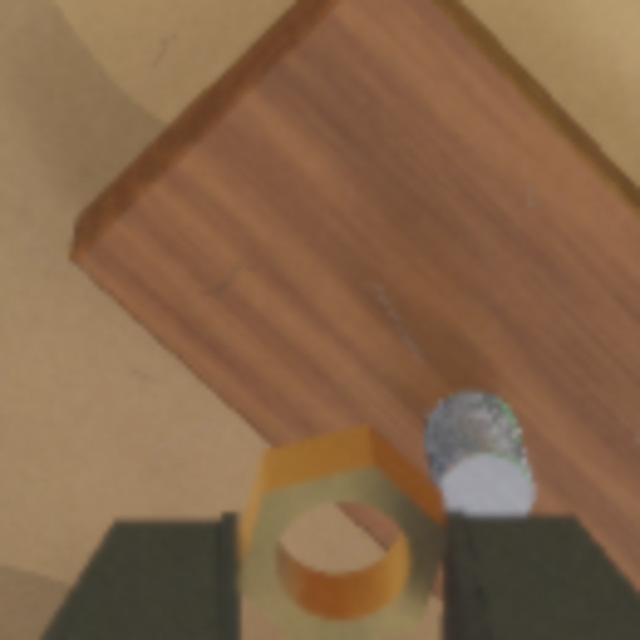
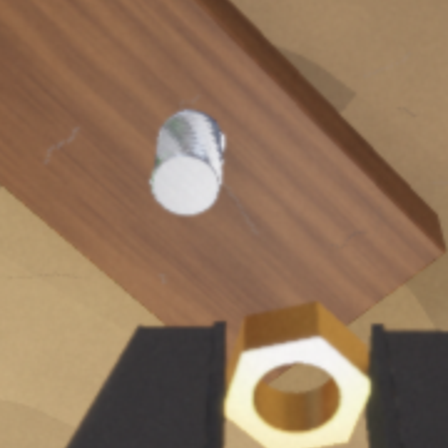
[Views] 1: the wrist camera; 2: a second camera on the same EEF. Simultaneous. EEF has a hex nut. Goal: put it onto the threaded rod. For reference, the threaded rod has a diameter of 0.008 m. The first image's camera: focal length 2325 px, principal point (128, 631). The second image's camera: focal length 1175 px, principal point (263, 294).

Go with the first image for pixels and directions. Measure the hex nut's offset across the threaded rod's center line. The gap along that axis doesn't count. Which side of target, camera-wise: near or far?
Near.
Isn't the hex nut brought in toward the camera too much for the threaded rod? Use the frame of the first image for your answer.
Yes
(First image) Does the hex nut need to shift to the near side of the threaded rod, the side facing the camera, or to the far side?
far
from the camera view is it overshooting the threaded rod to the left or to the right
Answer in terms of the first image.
to the left
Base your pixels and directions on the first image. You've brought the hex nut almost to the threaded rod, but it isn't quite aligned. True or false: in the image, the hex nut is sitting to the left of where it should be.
True
